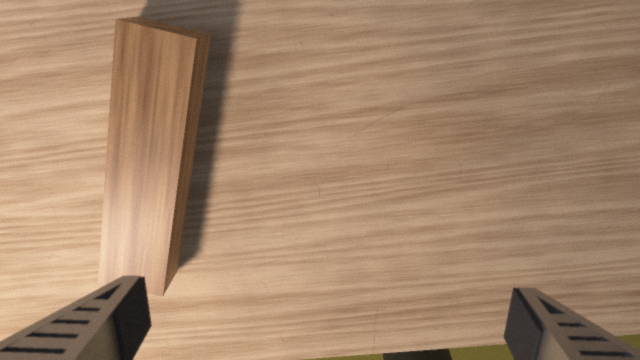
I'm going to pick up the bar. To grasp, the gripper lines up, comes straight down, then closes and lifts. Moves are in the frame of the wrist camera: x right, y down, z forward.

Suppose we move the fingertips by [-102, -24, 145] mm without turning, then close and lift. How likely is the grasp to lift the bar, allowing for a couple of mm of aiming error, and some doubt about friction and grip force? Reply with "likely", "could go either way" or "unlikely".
could go either way

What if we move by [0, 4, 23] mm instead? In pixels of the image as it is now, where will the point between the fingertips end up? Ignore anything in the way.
[325, 299]
